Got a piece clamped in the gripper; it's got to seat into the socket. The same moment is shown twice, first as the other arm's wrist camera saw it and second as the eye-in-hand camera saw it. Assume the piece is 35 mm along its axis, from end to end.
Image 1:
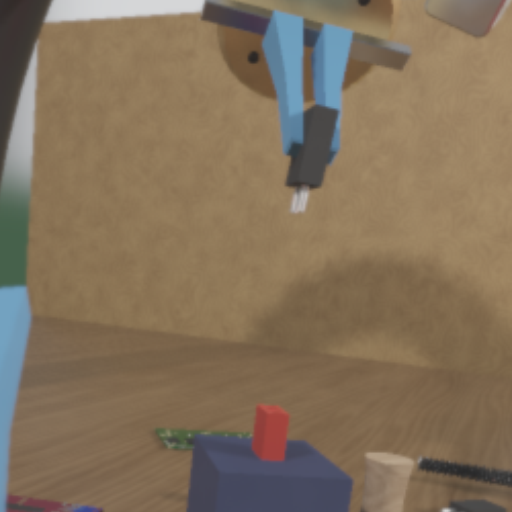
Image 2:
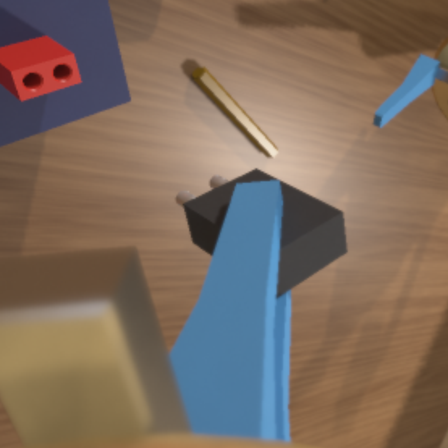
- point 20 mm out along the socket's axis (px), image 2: (80, 101)

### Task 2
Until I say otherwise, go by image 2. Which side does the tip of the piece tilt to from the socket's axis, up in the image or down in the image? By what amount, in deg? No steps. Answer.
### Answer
down, 6.0°

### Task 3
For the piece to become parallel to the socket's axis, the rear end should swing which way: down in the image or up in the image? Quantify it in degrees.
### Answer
down, 6.0°
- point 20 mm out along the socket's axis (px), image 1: (279, 358)
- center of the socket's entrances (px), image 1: (272, 409)
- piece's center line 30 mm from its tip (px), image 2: (291, 243)
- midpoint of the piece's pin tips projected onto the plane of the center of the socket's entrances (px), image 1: (272, 409)

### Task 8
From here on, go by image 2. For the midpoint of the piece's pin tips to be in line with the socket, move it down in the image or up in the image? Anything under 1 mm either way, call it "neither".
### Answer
neither
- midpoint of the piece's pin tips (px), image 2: (199, 189)
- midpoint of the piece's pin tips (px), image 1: (296, 211)
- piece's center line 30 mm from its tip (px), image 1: (316, 126)
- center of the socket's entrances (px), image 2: (47, 77)

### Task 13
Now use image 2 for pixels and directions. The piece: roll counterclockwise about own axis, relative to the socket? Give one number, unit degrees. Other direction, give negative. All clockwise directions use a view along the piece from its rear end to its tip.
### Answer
-0.4

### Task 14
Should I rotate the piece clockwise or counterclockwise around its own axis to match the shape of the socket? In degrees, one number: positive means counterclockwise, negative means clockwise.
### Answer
0.4
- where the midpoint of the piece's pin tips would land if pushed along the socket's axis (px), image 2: (50, 77)

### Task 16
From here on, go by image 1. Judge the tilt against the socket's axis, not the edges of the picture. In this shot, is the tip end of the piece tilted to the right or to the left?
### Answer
It's tilted to the left.

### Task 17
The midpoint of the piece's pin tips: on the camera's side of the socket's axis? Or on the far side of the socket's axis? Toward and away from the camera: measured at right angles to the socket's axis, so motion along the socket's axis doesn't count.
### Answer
camera's side

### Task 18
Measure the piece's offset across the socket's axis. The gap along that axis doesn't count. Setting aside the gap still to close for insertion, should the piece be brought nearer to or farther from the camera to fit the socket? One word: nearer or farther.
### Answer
farther

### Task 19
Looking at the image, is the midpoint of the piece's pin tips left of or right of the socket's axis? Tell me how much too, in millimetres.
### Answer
left, 0.2 mm
